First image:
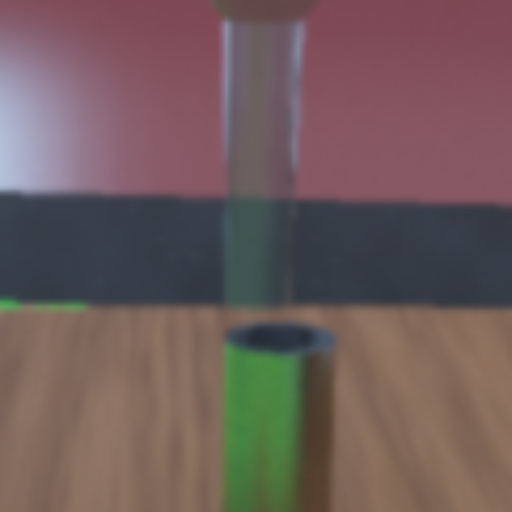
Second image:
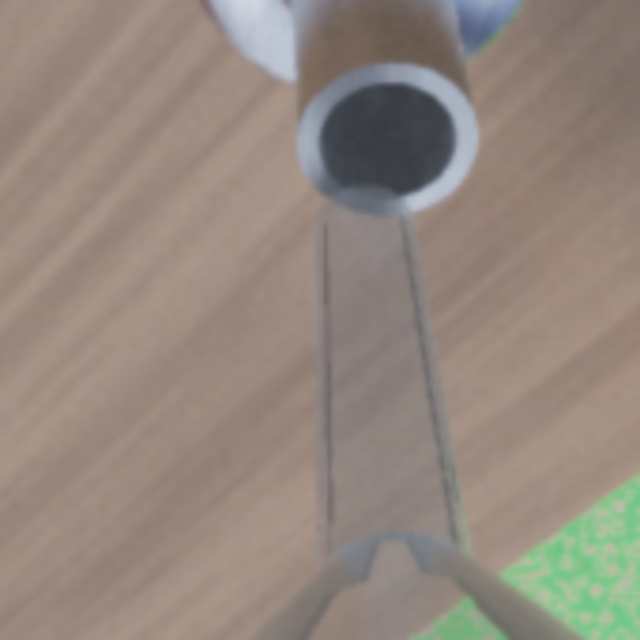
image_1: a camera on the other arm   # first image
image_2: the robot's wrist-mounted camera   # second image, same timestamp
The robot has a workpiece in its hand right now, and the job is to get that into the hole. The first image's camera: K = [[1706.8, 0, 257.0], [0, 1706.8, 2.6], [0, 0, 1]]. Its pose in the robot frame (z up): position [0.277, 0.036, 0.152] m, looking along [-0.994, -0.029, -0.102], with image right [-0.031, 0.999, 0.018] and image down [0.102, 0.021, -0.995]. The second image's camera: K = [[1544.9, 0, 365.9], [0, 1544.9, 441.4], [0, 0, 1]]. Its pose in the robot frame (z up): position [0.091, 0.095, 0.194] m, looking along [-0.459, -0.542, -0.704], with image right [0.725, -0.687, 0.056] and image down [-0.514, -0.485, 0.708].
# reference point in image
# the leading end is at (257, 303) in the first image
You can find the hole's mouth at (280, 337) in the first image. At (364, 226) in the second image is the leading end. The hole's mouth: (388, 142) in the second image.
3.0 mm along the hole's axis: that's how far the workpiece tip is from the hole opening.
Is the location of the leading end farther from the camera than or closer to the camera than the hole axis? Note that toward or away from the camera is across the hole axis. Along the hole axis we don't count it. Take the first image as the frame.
farther
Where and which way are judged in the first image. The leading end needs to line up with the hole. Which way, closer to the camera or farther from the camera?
closer
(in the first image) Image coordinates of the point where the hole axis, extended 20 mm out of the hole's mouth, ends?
(282, 197)
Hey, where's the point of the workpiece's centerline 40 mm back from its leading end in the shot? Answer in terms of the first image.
(262, 27)
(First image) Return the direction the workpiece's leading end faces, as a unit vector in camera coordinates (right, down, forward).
[-0.02, 0.99, 0.10]
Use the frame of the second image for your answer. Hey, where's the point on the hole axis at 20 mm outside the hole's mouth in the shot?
(404, 289)
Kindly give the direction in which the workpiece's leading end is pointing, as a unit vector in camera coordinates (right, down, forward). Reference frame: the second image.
[-0.06, -0.71, 0.70]
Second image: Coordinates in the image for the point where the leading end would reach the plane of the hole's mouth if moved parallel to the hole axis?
(362, 206)
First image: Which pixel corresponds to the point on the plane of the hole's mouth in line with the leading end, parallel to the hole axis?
(257, 323)
